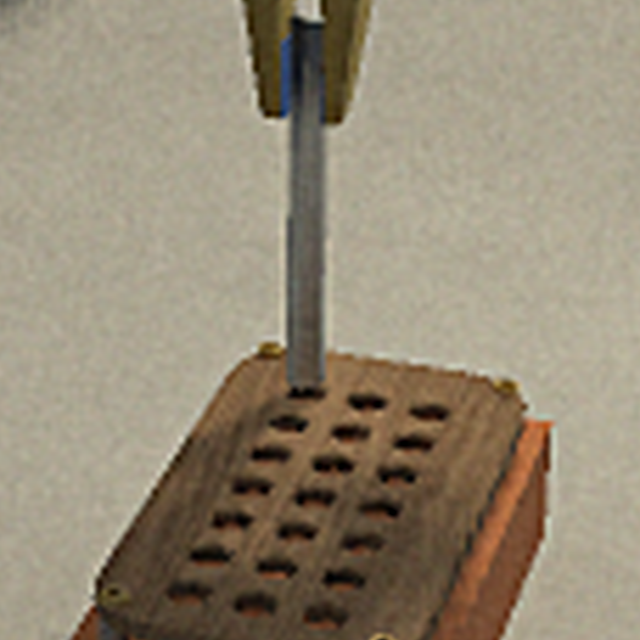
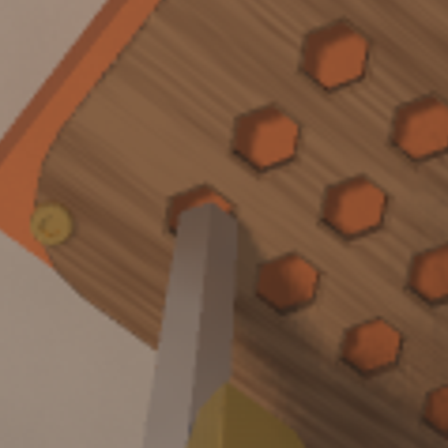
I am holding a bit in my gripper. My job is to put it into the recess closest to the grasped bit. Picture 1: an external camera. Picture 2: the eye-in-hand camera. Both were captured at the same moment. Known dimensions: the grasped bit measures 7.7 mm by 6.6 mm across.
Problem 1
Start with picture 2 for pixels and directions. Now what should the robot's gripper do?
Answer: Swing the bit's rear end 3° right, pivoting on its tip. Shift the bit 0.6 mm left and 0.5 mm toward the camera. Then push it straight in.
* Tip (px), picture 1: (305, 383)
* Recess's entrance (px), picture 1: (305, 391)
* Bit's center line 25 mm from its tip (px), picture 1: (306, 261)
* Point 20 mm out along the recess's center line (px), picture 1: (309, 296)
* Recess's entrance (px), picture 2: (200, 221)
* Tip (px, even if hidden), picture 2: (206, 231)
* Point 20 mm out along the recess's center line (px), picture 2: (202, 284)
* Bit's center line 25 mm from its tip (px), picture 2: (197, 314)
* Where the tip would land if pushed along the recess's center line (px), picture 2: (206, 225)
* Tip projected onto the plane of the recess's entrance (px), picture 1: (304, 393)
